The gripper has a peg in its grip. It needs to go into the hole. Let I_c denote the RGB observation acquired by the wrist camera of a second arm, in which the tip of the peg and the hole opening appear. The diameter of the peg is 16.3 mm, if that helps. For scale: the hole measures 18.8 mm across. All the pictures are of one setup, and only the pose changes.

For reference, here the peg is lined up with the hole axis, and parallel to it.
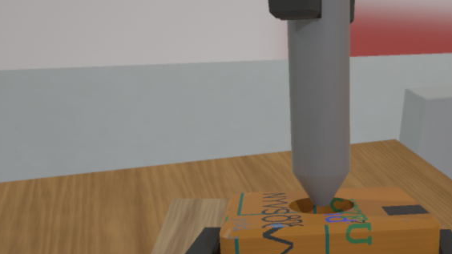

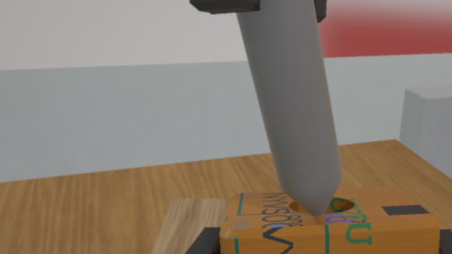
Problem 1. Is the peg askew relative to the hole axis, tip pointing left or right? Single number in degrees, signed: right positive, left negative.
8.9

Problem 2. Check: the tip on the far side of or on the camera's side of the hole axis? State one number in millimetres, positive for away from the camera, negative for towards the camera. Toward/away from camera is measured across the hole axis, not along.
-10.9

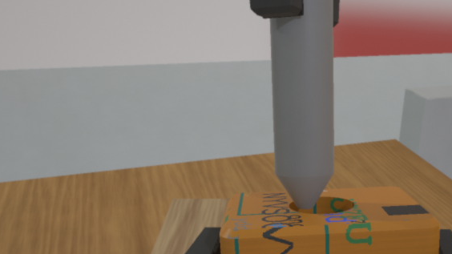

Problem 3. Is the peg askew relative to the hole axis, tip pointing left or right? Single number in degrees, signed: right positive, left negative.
-0.3

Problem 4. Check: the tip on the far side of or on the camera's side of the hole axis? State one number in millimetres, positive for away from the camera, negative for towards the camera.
-3.4

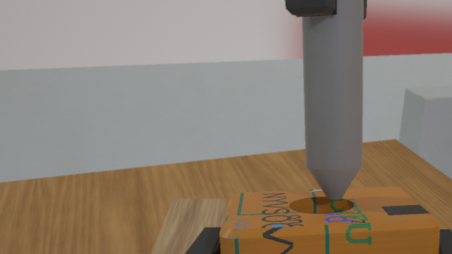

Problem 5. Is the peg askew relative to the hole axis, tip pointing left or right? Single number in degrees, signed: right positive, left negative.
0.0

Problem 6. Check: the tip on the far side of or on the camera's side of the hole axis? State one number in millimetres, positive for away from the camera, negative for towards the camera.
3.2

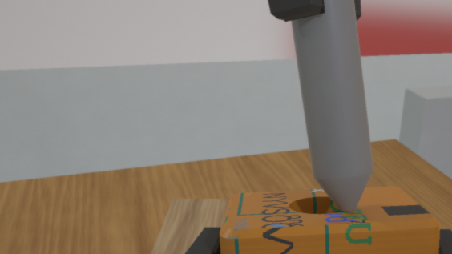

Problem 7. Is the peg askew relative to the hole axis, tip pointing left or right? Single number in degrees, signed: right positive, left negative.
6.8

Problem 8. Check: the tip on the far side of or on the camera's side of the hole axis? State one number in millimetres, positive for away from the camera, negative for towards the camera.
-6.9

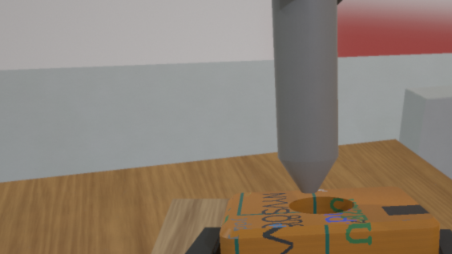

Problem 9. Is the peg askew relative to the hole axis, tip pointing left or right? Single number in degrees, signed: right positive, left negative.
0.0

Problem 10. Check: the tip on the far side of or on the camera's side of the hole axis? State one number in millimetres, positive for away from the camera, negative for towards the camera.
-4.2

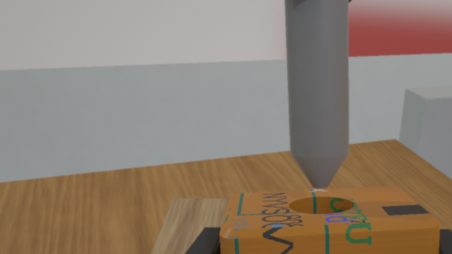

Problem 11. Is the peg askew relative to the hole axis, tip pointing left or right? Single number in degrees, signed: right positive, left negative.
0.2

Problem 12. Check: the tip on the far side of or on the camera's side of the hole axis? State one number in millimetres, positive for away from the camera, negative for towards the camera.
-0.7

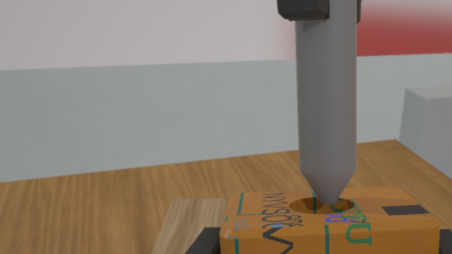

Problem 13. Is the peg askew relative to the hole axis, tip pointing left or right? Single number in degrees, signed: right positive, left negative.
0.0

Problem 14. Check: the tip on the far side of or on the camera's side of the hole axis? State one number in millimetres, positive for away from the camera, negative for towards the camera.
1.9
